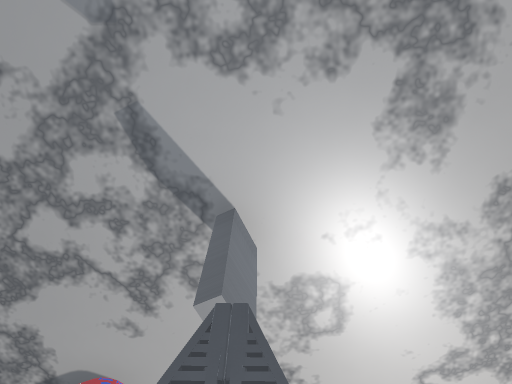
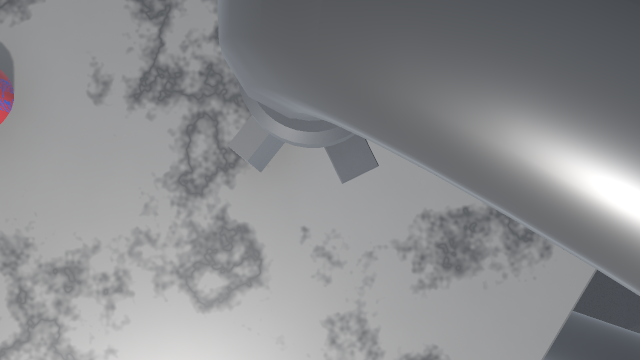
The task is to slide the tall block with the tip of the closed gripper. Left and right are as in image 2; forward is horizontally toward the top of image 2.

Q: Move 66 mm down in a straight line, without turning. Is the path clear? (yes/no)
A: yes
